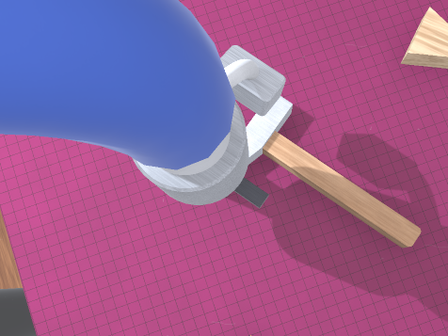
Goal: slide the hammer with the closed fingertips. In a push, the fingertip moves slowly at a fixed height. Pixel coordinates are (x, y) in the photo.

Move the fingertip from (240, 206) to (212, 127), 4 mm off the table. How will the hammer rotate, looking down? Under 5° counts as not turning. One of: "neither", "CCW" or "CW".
CW

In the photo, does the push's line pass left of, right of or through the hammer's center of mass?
Left of it
